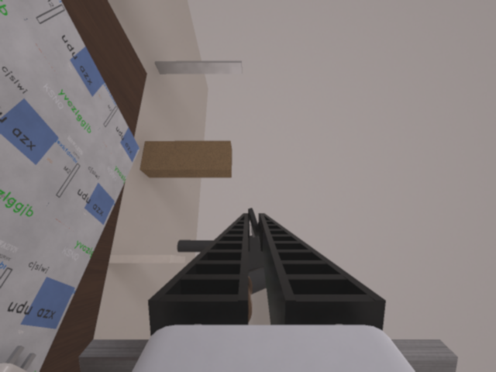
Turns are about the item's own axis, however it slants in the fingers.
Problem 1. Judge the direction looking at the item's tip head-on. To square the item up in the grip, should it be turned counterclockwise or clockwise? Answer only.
Counterclockwise
